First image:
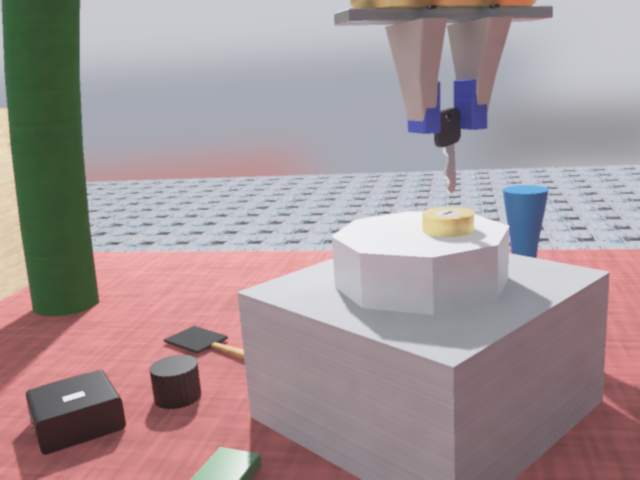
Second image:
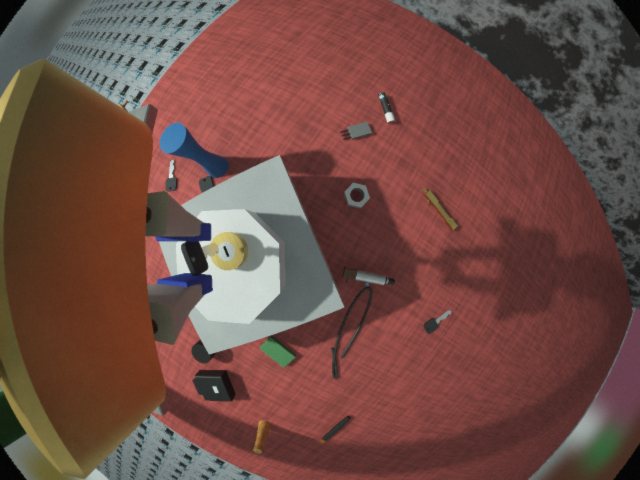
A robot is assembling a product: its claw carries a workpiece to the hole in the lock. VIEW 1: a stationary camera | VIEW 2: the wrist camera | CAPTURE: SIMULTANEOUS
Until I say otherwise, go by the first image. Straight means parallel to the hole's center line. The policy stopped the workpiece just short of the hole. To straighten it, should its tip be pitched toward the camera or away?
Its tip should be pitched toward the camera.
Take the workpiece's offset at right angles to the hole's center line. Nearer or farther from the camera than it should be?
farther
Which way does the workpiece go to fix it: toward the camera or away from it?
Toward the camera, 3.8 mm.
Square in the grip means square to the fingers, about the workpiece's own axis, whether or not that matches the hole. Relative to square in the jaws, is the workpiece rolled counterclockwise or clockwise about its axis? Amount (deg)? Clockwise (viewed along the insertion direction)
Counterclockwise, 21 deg
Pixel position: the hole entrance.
(448, 213)
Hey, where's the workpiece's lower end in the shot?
(450, 192)
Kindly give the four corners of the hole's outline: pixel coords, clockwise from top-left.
(441, 214), (450, 211), (454, 211), (445, 214)
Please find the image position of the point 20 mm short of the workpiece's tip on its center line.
(448, 156)
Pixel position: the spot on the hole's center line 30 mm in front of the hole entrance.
(447, 156)
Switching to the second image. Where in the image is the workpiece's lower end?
(217, 247)
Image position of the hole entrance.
(226, 251)
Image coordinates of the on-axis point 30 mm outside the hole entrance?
(207, 255)
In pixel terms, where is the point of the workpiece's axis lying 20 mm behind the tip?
(205, 252)
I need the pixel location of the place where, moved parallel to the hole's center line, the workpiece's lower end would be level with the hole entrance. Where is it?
(223, 246)
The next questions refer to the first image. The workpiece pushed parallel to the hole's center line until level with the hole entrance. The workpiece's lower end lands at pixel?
(450, 211)
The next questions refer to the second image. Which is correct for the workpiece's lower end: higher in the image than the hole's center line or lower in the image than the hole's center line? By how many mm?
Higher, 3.6 mm
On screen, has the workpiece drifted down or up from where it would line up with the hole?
Up
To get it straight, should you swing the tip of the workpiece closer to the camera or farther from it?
closer
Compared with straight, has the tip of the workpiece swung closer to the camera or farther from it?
farther
